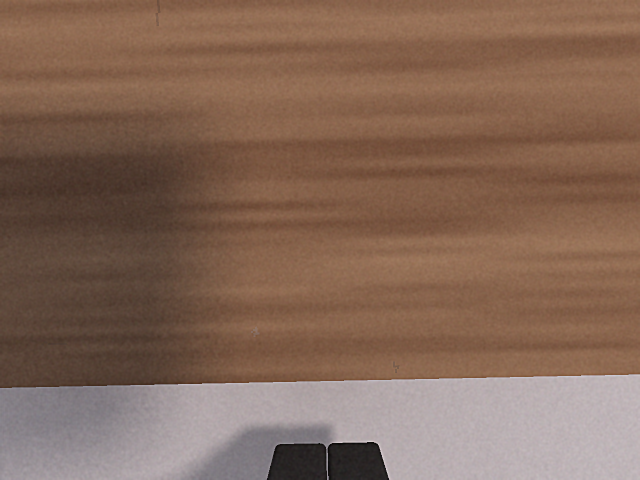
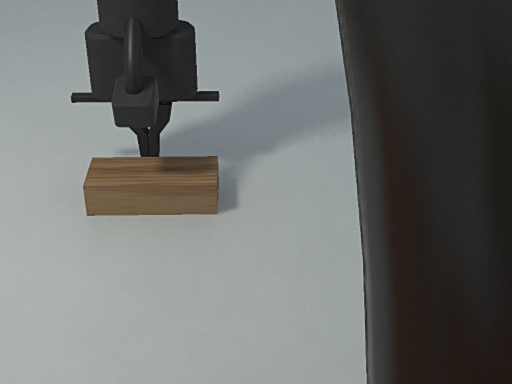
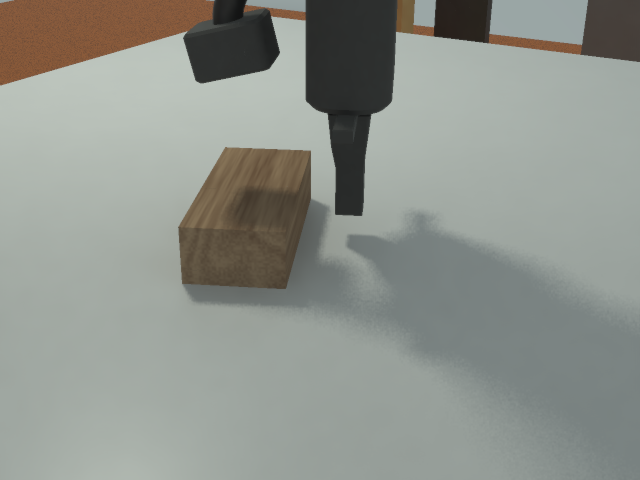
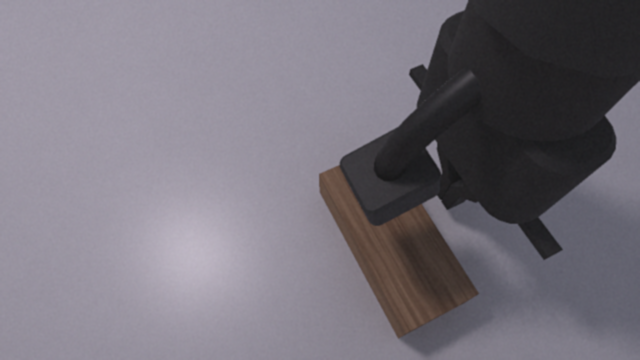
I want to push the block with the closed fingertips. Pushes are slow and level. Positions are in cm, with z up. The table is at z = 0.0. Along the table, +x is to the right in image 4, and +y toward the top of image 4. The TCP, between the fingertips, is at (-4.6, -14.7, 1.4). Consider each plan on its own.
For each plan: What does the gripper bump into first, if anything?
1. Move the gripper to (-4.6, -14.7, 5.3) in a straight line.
Nothing
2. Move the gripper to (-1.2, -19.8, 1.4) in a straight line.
Nothing
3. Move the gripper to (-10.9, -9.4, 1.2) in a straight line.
The block
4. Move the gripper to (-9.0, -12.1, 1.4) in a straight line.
The block
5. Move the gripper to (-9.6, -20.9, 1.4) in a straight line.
The block
